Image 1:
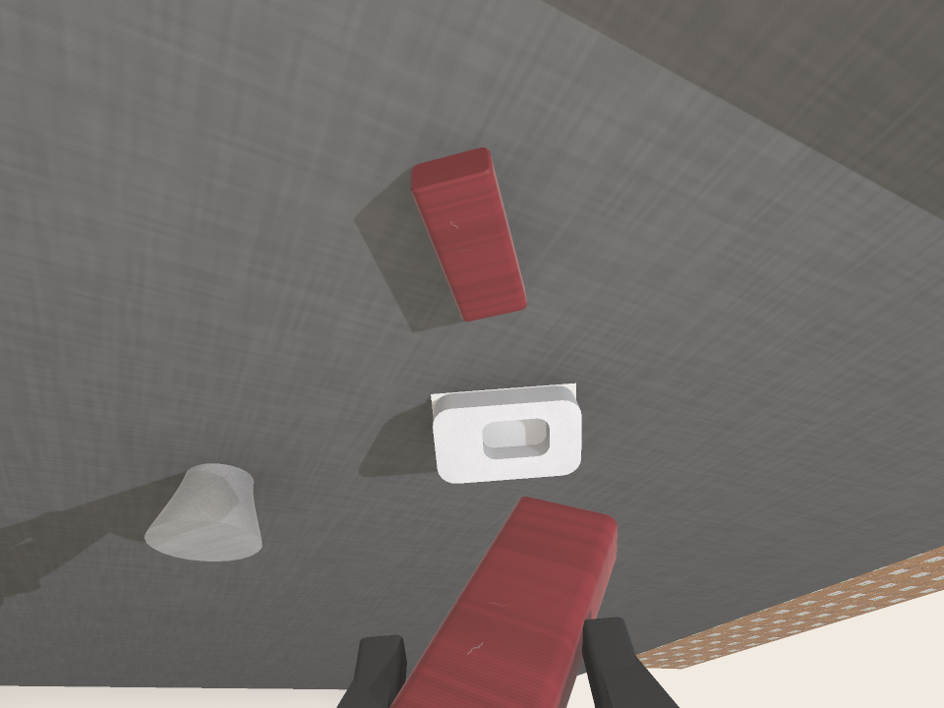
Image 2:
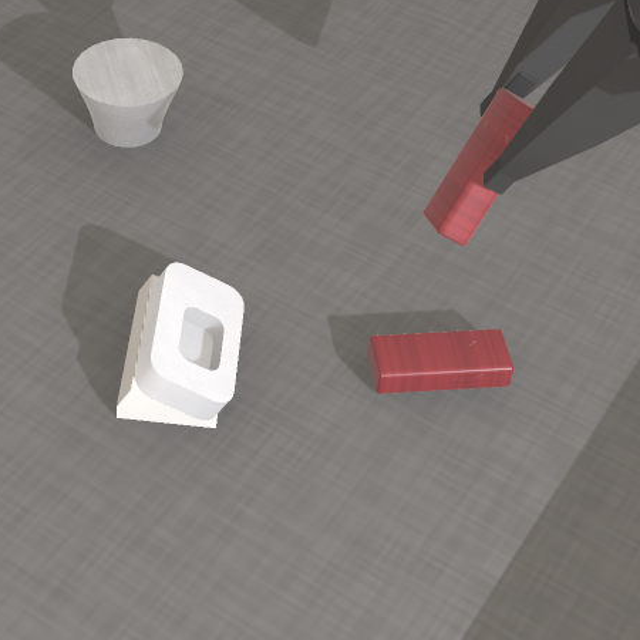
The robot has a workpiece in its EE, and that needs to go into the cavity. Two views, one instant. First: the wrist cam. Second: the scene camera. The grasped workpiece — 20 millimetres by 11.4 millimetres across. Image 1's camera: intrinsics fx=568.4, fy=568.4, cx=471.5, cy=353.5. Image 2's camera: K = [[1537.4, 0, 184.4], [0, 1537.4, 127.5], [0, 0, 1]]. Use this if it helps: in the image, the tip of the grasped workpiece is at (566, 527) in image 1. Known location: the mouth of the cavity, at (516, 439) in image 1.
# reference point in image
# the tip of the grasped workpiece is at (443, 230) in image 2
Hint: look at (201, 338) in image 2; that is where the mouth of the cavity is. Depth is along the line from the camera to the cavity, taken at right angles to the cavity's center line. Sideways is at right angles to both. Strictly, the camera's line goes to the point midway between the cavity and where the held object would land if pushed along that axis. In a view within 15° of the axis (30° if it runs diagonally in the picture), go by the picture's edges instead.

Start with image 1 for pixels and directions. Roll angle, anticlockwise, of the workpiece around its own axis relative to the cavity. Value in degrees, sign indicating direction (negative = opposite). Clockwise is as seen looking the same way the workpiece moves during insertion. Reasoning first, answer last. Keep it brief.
Across its tip, its midline runs from (522, 516) to (614, 538)
Matched to the cavity, that would run from (522, 516) to (614, 538)
So it's rolled about 0°
So: 0
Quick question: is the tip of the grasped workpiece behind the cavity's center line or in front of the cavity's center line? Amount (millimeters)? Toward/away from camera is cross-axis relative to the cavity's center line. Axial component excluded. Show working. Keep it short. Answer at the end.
Image 1: tip at (566, 527), cavity at (516, 439)
Image 2: tip at (443, 230), cavity at (201, 338)
Let g be the gap along the axis, d the offset away from image 1's camera, and s the offset to the right in image 1
s ≈ 7.7 mm
In image 1 it looks 18.7 mm out along the axis: 0.54 g + 0.84 d - 0.03 s = 18.7
In image 2 it looks 77.3 mm out along the axis: 0.73 g - 0.38 d - 0.57 s = 77.3
Solving: g = 92.6 mm, d = -37.0 mm
So: 37.0 mm in front
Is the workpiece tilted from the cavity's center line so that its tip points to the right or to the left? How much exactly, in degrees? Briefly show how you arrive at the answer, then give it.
Tip at (566, 527)
30 mm back along its center line: (510, 647)
If it were straight, that would be at (604, 662)
The difference has a component of 89.2 px to the left
At about 6.58 px/mm, that's 89.2 / 6.58 = 13.6 mm
Its rear end leans asin(13.6 / 30) = 27° that way, so its tip points to the right
So: 27° right
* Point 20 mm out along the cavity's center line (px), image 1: (522, 470)
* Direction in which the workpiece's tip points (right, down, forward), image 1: [0.43, -0.37, 0.82]
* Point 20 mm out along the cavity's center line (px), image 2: (229, 306)
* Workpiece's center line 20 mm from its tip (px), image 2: (475, 177)
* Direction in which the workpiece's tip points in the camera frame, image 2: [-0.49, 0.85, 0.19]
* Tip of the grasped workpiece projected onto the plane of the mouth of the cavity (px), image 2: (292, 383)
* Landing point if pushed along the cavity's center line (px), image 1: (516, 346)
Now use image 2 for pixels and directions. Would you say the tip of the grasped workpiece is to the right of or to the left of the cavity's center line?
Right
